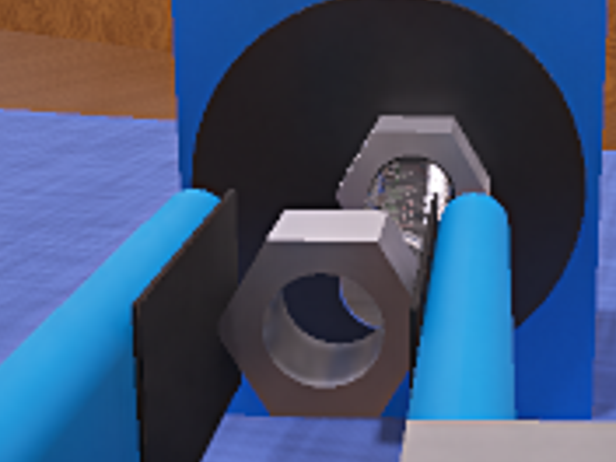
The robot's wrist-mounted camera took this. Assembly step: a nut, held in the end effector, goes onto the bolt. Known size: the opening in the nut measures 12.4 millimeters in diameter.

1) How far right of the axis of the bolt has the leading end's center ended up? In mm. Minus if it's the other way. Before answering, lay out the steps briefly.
Leading end at (338, 292), bolt at (389, 284)
Gap along the axis ≈ 1.7 mm
Pushed straight on, it lands at (340, 286)
Its miss has a component of 46.1 px left
Scale that way ≈ 8.89 px/mm
Offset = 46.1 / 8.89 = 5.2 mm
Answer: -5.2
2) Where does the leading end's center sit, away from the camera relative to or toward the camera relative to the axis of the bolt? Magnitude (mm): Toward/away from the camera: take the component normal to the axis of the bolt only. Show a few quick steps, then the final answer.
Leading end at (338, 292), bolt at (389, 284)
Gap along the axis ≈ 1.7 mm
Pushed straight on, it lands at (340, 286)
Its miss has a component of 16.4 px away from the camera
Scale that way ≈ 8.35 px/mm
Offset = 16.4 / 8.35 = 2.0 mm
Answer: away, 2.0 mm
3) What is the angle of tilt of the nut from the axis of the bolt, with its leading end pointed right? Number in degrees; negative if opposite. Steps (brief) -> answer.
Leading end at (338, 292)
10 mm back along its center line: (323, 329)
If it were straight, that would be at (323, 329)
The difference has a component of 0.0 px right
At about 9.86 px/mm, that's 0.0 / 9.86 = 0.0 mm
Its rear end leans asin(0.0 / 10) = 0° that way
Answer: 0
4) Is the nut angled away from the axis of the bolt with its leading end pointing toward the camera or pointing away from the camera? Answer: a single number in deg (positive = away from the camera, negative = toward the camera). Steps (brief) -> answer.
If it were straight, the nut would be seen about 24° from end-on
It's seen about 24° from end-on
Its rear end leans 24 - 24 = 0°
Answer: 0
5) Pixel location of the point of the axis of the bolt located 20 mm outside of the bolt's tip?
(368, 364)
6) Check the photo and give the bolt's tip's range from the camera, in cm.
12.1 cm
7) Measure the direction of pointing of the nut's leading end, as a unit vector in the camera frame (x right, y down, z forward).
[-0.01, -0.20, 0.98]
